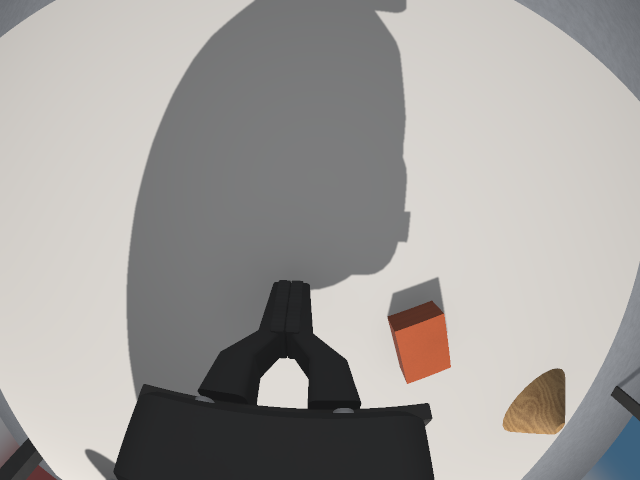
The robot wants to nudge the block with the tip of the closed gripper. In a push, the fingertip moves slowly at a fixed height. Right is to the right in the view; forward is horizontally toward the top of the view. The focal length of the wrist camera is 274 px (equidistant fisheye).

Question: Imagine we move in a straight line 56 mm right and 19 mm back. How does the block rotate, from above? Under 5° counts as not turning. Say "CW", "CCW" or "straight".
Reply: CW

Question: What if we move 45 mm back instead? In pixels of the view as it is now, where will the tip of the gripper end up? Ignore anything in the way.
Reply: (296, 381)

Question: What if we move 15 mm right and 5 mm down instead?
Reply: (328, 291)
